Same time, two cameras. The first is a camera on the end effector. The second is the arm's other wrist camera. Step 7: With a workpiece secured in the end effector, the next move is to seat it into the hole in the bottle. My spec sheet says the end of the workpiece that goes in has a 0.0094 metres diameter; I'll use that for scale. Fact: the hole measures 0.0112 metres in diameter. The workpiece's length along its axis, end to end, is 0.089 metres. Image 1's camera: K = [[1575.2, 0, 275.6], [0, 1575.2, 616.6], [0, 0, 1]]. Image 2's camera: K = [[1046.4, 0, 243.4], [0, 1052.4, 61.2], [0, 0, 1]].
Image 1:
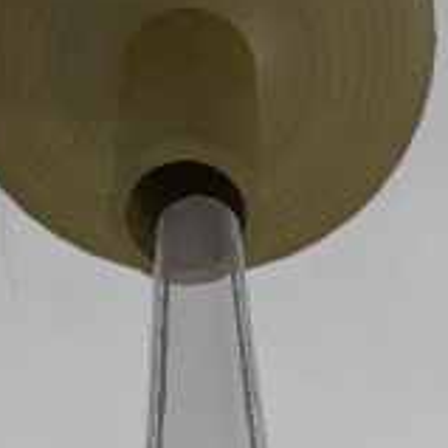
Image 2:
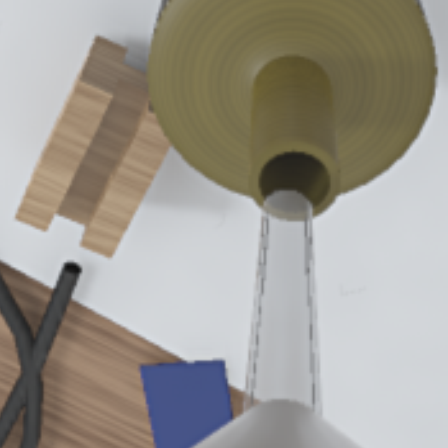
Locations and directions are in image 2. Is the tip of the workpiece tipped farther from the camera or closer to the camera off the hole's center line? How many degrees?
closer, 1°
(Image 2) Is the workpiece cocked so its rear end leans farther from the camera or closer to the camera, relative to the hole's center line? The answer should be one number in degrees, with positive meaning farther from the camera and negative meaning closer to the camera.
+1
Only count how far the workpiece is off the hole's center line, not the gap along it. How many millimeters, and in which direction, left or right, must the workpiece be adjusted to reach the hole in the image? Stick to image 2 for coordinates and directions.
1.2 mm, right
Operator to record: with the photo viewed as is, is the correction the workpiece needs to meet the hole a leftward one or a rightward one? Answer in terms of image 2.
Rightward
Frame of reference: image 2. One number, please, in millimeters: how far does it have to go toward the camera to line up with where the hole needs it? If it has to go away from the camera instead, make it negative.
+1.3 mm
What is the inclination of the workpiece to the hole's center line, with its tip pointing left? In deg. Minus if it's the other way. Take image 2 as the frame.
-1
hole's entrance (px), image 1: (186, 217)
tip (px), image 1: (198, 234)
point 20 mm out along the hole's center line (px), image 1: (184, 334)
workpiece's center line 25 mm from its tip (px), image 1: (204, 387)
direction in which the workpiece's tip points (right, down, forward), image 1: [-0.06, -0.65, 0.75]
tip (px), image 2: (287, 210)
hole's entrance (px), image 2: (294, 182)
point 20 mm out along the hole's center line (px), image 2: (296, 259)
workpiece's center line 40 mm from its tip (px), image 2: (282, 409)
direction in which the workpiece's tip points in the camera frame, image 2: [0.05, -0.45, 0.89]
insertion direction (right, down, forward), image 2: [0.03, -0.43, 0.90]
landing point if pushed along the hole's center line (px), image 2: (286, 190)
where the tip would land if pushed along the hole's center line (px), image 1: (198, 203)
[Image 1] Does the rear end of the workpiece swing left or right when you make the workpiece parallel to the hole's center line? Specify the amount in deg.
left, 1°
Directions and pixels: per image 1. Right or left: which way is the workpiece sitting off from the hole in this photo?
right
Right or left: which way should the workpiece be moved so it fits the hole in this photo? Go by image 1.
left
